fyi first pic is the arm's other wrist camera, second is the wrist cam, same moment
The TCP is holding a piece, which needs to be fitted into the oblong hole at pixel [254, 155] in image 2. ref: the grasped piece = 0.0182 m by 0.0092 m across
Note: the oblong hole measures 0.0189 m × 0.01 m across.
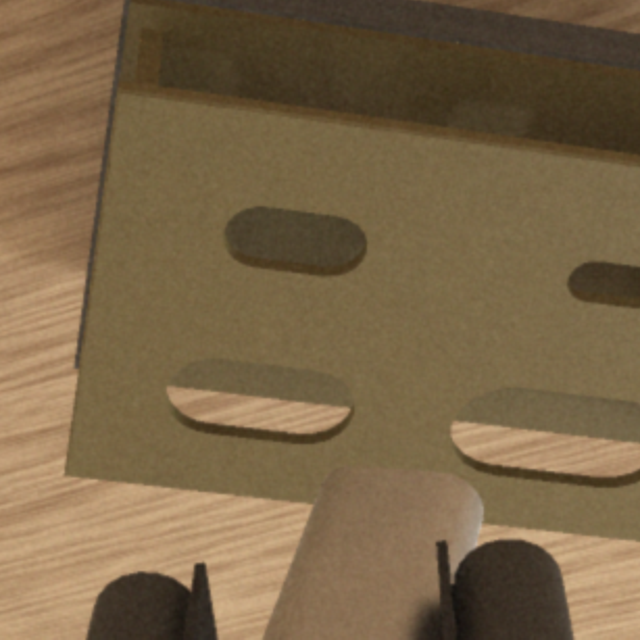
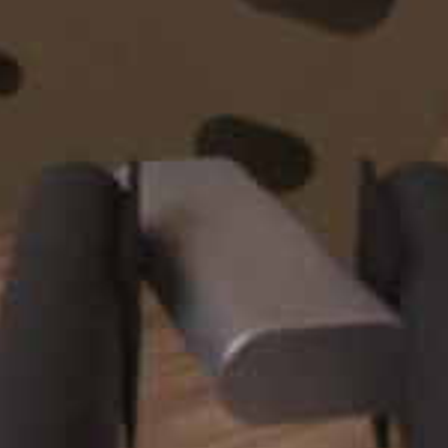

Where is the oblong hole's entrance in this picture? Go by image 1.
(295, 242)
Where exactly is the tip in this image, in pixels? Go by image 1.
(401, 500)
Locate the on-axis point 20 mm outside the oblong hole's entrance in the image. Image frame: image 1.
(297, 342)
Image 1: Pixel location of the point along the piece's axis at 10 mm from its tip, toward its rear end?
(381, 563)
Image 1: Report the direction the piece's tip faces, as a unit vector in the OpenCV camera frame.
[0.24, -0.48, 0.84]
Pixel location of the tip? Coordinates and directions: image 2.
(176, 196)
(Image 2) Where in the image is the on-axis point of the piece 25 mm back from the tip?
(235, 267)
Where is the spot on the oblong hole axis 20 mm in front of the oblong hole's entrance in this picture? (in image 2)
(259, 181)
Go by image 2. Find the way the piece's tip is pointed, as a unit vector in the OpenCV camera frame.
[-0.24, -0.23, 0.94]
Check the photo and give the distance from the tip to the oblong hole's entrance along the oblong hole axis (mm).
45
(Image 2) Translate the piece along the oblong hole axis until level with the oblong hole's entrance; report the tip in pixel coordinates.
(183, 136)
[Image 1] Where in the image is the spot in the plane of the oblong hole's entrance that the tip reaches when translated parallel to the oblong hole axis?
(380, 251)
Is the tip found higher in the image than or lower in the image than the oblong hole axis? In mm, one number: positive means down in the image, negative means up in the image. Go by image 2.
-3
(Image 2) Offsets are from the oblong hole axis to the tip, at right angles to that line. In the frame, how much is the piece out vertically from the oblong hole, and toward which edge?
3 mm, toward the top edge
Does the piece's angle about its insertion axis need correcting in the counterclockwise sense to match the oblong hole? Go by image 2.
No.
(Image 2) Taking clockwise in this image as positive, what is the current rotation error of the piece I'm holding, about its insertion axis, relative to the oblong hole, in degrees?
-17.4°
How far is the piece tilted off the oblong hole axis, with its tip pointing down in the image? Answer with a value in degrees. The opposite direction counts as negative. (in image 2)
-5.4
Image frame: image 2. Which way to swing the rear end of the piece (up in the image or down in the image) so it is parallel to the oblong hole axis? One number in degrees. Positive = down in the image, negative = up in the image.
-5.4
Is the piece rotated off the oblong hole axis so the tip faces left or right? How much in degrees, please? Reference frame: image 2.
15.1° left
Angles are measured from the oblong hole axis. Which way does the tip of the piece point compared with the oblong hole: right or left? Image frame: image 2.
Left
